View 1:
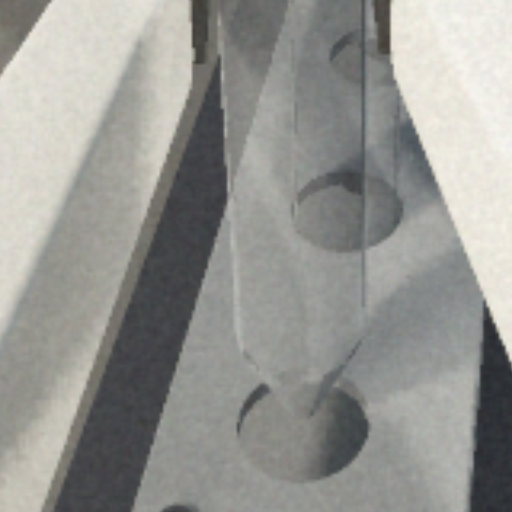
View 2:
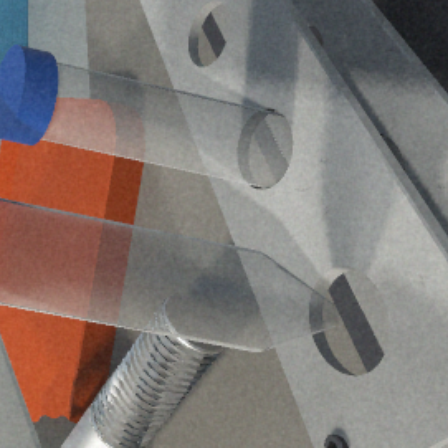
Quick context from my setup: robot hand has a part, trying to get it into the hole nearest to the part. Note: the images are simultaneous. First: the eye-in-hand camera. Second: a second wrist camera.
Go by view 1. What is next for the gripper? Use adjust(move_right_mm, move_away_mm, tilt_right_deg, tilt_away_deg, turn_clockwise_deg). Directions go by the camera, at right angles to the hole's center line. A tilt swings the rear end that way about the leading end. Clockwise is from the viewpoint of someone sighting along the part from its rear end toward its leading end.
adjust(0.0, -0.4, 0, 0, 0)
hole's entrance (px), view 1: (304, 422)
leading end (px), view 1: (303, 405)
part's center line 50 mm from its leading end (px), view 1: (294, 85)
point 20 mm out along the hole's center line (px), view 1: (301, 306)
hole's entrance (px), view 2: (346, 319)
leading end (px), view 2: (330, 314)
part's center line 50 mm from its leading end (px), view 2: (40, 258)
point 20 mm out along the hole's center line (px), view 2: (234, 297)
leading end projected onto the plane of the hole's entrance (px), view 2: (344, 317)
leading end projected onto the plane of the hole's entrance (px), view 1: (303, 419)
